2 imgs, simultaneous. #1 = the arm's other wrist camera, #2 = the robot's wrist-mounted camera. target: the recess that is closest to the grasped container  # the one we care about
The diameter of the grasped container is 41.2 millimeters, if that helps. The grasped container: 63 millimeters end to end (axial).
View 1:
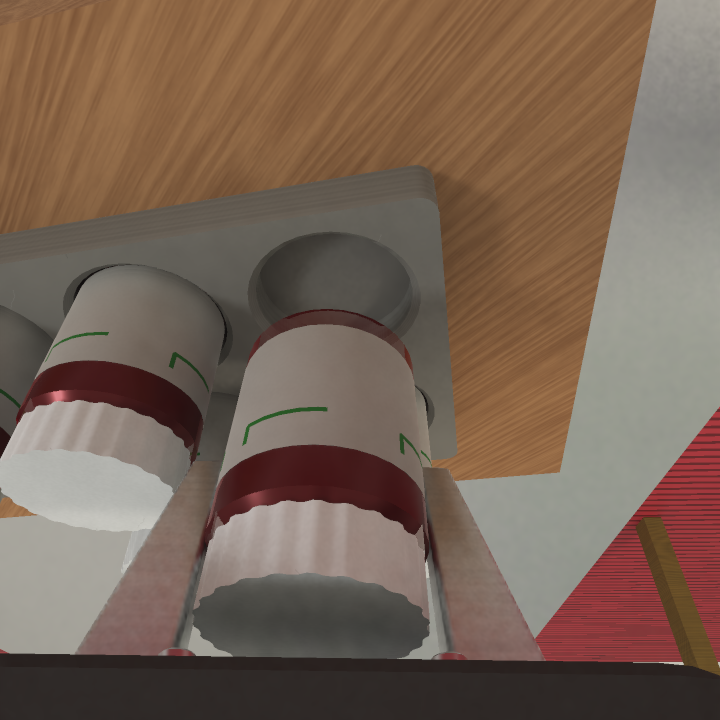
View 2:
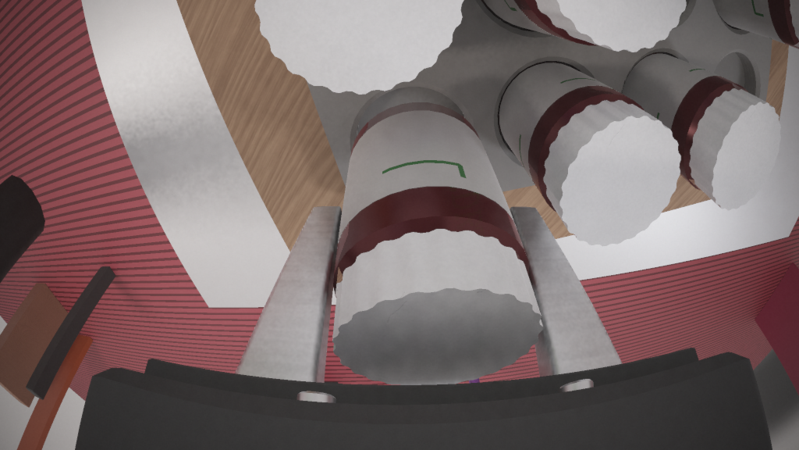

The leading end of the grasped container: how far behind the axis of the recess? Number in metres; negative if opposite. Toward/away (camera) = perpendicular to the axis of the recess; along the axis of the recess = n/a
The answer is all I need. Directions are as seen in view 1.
0.0034
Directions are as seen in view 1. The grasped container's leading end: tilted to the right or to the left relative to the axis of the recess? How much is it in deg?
1 degree right
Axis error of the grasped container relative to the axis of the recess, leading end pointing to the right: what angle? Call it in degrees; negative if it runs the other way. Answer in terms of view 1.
1
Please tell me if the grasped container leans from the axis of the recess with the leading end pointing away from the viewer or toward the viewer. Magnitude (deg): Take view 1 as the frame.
7 degrees away
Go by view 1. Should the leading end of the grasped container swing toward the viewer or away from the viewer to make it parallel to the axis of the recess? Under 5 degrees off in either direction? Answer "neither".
Toward
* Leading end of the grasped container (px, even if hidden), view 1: [330, 369]
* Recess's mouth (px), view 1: [334, 303]
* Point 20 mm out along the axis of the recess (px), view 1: [331, 358]
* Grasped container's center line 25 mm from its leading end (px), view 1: [325, 447]
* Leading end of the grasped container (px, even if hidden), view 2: [417, 160]
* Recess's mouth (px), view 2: [413, 144]
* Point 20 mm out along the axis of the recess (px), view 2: [416, 168]
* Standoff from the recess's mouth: 0.0209 m
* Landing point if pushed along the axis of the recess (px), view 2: [413, 135]
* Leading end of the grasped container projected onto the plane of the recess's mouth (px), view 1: [333, 312]
